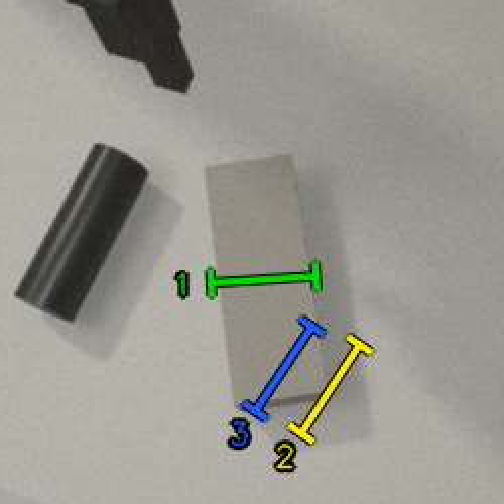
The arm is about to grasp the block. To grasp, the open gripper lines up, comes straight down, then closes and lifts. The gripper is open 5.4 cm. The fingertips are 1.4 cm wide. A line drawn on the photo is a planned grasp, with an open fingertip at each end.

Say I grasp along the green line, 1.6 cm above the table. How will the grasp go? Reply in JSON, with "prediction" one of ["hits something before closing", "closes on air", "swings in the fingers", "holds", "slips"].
{"prediction": "holds"}
